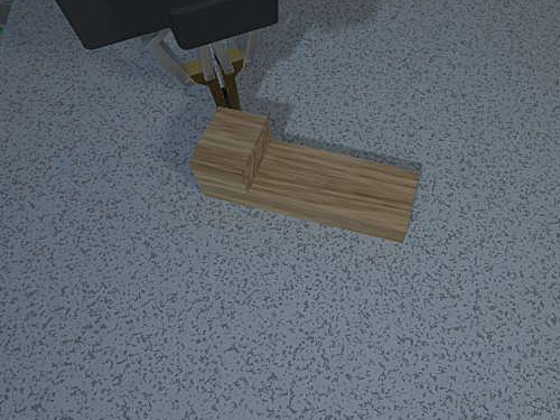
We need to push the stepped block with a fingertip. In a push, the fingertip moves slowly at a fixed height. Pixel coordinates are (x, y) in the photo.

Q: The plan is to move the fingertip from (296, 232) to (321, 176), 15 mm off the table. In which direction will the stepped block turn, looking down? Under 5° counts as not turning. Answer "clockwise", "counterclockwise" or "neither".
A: counterclockwise
